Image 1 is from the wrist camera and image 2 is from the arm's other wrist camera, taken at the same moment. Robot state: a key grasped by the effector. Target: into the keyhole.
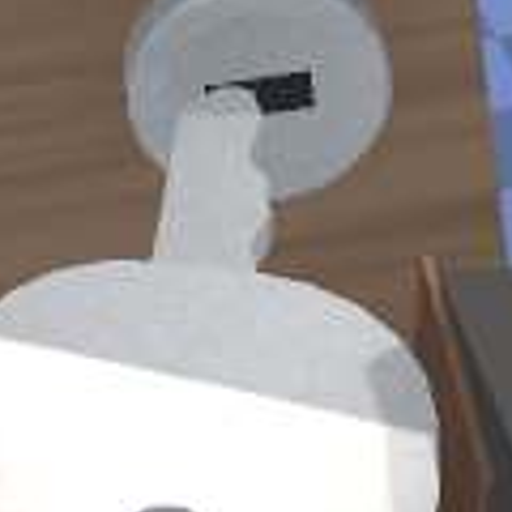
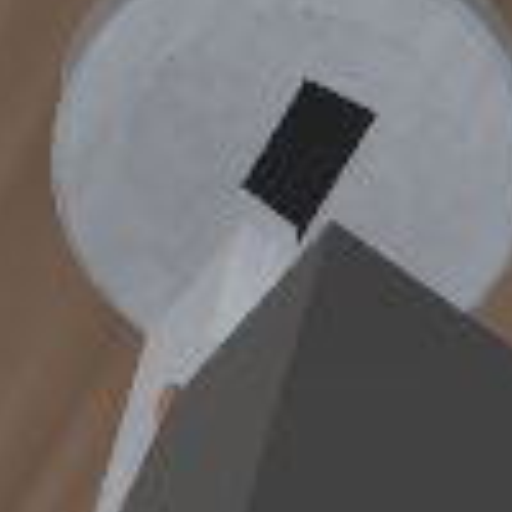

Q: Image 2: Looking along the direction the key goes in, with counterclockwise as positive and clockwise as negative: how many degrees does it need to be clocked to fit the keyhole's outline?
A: 9.8°
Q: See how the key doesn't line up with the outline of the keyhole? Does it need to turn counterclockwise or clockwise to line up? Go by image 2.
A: counterclockwise
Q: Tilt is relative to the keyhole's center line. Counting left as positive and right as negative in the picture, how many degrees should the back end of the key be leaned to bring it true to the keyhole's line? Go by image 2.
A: -9.6°
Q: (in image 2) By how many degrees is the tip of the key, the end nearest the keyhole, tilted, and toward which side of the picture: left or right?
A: 9.6° to the right
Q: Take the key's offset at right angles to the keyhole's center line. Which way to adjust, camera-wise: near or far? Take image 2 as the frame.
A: Near.
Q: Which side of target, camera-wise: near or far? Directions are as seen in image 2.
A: Far.
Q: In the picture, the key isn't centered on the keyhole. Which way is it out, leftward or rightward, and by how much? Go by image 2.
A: Leftward, 1.5 mm
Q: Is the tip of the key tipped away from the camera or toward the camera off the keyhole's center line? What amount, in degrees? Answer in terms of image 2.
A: 6.0° toward
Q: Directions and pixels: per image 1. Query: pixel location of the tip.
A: (235, 104)
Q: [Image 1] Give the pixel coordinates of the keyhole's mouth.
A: (260, 96)
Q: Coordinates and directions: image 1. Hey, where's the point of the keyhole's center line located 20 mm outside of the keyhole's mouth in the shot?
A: (300, 316)
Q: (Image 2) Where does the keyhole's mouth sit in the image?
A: (294, 173)
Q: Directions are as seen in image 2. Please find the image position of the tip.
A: (252, 223)
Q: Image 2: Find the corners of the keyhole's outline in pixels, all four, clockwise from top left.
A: (305, 76), (378, 112), (283, 267), (212, 232)
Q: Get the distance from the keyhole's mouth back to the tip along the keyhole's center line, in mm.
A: 1.5
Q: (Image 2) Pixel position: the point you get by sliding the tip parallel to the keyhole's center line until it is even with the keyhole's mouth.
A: (252, 199)
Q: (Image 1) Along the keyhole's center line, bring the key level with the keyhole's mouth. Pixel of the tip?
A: (233, 89)
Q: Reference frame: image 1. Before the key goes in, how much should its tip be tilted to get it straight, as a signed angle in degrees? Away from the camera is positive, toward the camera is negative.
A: -5.6°
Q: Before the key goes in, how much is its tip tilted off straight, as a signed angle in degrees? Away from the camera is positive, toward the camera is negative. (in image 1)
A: +5.6°
